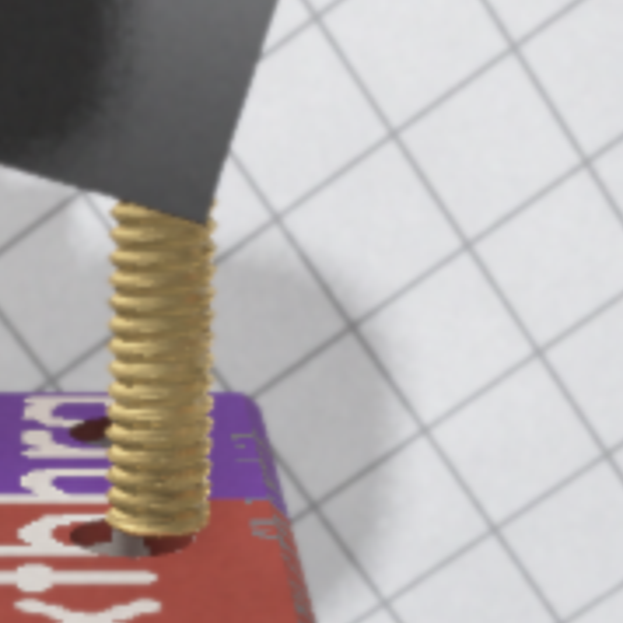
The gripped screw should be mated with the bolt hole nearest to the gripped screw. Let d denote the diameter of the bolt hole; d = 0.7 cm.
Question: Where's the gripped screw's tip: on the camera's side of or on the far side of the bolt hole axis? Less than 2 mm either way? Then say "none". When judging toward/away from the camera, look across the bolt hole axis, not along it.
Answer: none

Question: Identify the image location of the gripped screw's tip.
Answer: [157, 522]

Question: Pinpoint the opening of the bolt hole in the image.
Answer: [131, 536]

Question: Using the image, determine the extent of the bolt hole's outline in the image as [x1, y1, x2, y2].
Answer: [70, 516, 193, 557]

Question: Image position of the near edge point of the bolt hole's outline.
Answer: [131, 557]

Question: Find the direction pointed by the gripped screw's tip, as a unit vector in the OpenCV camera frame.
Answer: [0.00, 0.91, 0.42]

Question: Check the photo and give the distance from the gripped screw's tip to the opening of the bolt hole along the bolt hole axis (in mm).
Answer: 1

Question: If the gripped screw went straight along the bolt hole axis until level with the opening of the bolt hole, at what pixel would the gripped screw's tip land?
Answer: [157, 536]

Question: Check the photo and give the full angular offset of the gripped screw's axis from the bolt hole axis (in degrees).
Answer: 0
